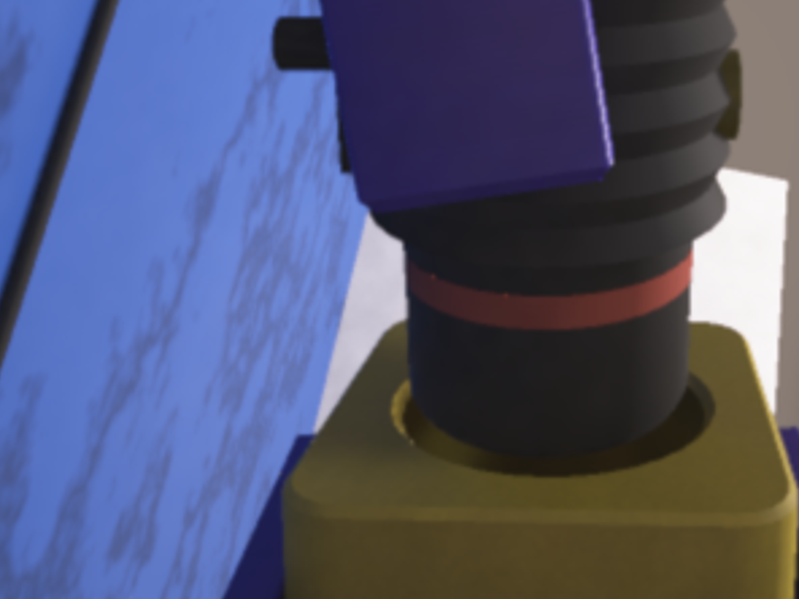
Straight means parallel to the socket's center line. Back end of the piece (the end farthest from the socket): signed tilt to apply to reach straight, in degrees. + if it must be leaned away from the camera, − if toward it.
7°

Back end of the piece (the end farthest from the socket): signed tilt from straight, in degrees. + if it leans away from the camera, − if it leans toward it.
-7°
